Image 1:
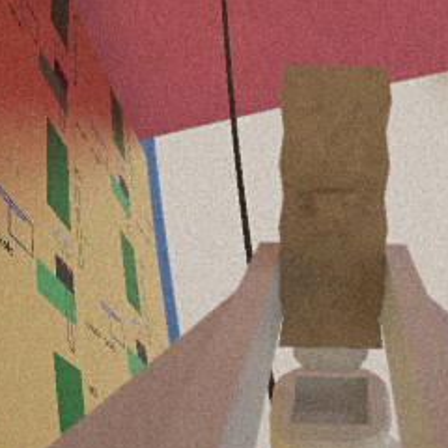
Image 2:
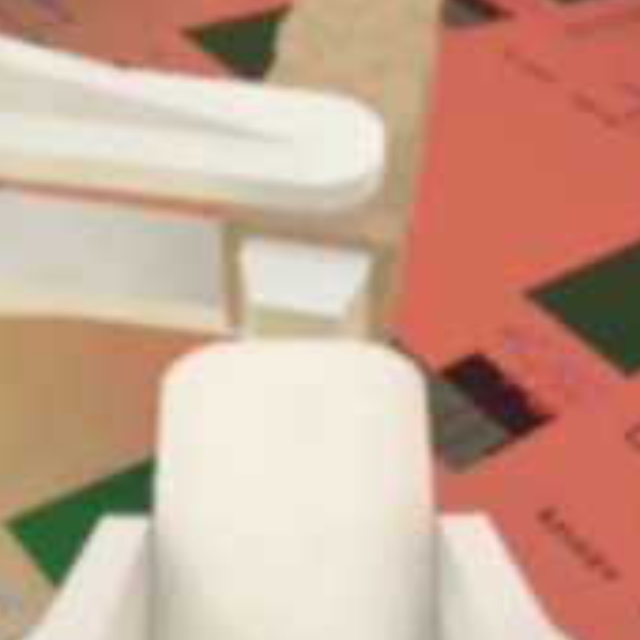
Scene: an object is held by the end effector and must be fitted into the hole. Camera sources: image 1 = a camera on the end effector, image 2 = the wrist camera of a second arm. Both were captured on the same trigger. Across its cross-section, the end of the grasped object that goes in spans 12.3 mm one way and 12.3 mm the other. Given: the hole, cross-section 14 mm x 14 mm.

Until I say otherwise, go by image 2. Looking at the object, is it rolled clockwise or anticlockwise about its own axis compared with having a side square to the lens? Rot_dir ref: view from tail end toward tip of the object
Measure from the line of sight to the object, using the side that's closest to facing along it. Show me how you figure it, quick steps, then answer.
Across its tip, its midline runs from [254, 330] to [338, 343]
Square to the camera, that would run from [254, 327] to [337, 346]
So it's rolled about 8° clockwise
Answer: Clockwise
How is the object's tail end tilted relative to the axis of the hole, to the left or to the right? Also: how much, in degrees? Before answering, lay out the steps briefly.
Tip at [296, 336]
50 mm back along its center line: [370, 19]
If it were straight, that would be at [292, 15]
The difference has a component of 77.8 px to the right
At about 8.25 px/mm, that's 77.8 / 8.25 = 9.4 mm
Its tail end leans asin(9.4 / 50) = 11° that way, so its tip points to the left
Answer: 11 degrees right
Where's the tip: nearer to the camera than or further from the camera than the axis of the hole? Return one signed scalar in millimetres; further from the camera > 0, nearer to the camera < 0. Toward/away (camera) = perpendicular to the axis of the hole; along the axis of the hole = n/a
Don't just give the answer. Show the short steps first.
Image 2: tip at [296, 336], hole at [297, 407]
Image 1: tip at [330, 362], hole at [331, 399]
Let g be the gap along the axis, d the offset away from image 2's camera, and s the offset to the right in image 2
s ≈ -0.1 mm
In image 2 it looks 6.8 mm out along the axis: 0.81 g - 0.58 d = 6.8
In image 1 it looks -0.3 mm across the axis (right is positive): -1.0 d = -0.3
Solving: g = 8.6 mm, d = 0.3 mm
Answer: 0.3
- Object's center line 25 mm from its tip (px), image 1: [333, 223]
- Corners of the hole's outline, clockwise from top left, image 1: [294, 375], [368, 377], [371, 425], [289, 423]
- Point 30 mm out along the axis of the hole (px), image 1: [334, 252]
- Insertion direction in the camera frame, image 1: [-0.01, 0.94, 0.33]
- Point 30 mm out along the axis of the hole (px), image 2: [295, 177]
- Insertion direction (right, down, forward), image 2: [-0.01, 0.78, -0.62]
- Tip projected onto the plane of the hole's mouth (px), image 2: [296, 409]
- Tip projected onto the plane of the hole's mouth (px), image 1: [329, 399]
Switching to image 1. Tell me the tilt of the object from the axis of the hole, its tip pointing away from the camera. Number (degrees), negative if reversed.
-11
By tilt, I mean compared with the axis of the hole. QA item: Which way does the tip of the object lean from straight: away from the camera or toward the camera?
The tip leans 11° toward the camera.
